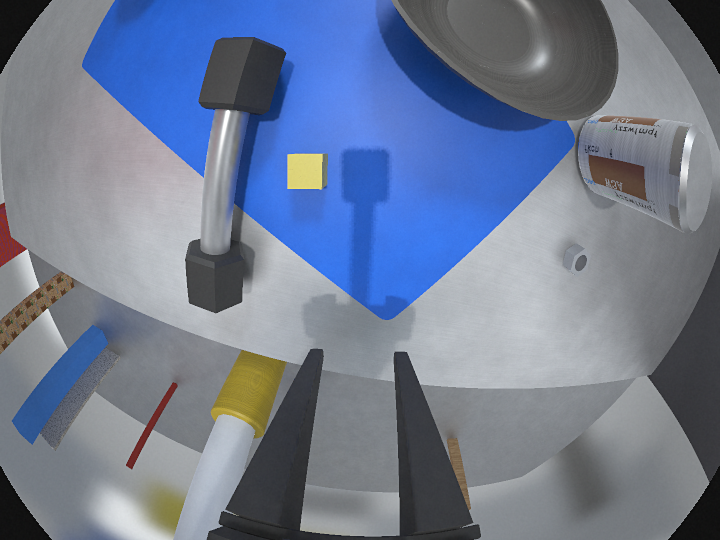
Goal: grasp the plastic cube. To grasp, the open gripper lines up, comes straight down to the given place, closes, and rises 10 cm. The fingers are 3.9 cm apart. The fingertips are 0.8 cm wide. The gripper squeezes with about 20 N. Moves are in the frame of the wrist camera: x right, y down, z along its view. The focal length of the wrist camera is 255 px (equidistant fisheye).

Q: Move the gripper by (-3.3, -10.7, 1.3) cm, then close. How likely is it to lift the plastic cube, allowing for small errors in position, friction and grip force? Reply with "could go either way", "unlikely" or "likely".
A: could go either way

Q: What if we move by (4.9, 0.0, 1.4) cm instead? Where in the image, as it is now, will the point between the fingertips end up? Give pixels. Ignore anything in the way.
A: (437, 344)

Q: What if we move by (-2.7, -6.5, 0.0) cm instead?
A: (309, 236)

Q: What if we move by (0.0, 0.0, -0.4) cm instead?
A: (358, 357)

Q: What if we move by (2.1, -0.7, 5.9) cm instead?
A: (385, 320)
